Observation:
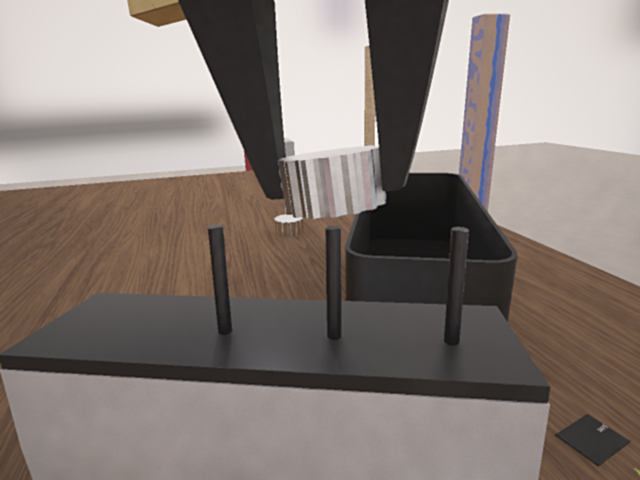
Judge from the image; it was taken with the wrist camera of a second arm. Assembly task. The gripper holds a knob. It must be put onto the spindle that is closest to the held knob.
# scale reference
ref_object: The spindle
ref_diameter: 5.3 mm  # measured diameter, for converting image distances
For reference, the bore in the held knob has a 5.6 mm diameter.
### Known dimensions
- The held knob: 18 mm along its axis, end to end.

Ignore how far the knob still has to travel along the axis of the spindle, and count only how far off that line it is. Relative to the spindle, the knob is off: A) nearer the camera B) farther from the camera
B

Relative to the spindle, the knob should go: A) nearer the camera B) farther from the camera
A

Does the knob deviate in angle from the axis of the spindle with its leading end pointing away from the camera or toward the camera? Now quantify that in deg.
0 deg

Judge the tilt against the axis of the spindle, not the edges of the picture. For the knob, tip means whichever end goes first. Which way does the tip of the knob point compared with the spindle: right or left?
Right

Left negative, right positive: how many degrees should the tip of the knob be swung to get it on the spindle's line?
-6°

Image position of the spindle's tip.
[332, 227]

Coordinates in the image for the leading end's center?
[335, 205]

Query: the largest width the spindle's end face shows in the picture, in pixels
16 px

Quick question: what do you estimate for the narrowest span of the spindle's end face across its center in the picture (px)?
4 px

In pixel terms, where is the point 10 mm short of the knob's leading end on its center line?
[331, 176]

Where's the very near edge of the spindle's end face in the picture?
[332, 229]

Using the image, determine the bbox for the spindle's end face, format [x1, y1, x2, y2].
[325, 225, 340, 229]

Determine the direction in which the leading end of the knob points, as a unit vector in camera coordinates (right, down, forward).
[0.13, 0.95, 0.27]

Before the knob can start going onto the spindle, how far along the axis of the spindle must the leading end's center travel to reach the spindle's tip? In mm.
6.7 mm

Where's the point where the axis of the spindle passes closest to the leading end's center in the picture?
[332, 208]

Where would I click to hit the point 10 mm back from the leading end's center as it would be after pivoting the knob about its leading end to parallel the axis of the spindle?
[335, 176]

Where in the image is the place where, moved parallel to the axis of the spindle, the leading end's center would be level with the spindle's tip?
[335, 224]
